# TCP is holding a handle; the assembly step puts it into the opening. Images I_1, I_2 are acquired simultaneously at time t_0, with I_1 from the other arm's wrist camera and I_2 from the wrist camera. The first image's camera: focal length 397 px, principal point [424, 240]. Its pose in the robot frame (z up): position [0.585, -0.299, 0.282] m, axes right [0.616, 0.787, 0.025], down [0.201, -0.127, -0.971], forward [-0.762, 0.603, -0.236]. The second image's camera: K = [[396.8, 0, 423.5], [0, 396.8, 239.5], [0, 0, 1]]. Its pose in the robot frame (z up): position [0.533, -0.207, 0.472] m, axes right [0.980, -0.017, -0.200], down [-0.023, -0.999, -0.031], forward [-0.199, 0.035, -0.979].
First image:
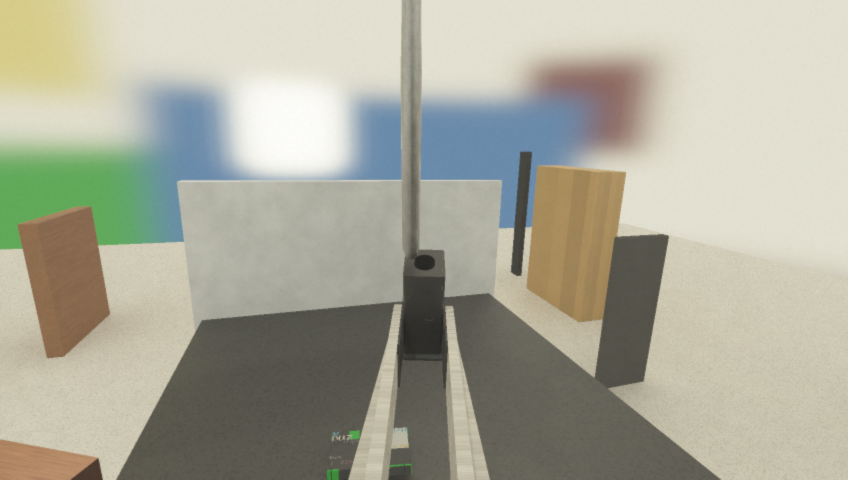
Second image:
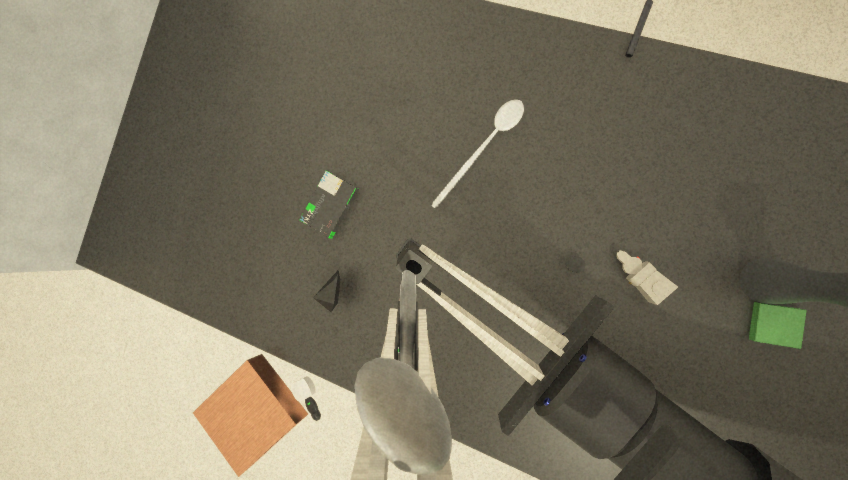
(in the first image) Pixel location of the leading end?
[410, 255]

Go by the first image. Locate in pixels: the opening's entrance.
[424, 262]

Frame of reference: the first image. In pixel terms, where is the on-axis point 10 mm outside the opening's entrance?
[425, 237]

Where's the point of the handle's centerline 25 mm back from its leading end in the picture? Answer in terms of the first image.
[411, 189]

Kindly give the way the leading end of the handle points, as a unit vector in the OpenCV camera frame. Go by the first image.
[-0.02, 0.86, 0.50]

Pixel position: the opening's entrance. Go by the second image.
[413, 267]

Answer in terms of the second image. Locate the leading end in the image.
[408, 274]

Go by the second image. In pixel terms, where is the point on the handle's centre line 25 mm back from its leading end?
[408, 285]

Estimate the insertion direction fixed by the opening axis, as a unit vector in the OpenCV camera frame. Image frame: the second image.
[-0.03, -0.15, 0.99]

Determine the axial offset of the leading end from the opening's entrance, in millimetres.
2.8

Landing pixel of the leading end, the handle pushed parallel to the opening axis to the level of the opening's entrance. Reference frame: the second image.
[409, 273]

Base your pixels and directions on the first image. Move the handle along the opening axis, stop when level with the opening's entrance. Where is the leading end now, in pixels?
[410, 262]

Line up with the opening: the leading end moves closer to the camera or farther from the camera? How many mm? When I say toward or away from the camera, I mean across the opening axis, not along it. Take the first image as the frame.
0.1 mm closer

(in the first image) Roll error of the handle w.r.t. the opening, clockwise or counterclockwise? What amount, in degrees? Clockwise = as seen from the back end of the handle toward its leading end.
3 degrees counterclockwise

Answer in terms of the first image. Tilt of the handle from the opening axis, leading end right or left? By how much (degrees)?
0 degrees

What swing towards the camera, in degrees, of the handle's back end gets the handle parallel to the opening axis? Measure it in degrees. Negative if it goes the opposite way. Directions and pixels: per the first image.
0

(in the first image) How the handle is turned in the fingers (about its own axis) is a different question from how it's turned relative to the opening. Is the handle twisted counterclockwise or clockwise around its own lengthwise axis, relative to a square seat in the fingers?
clockwise
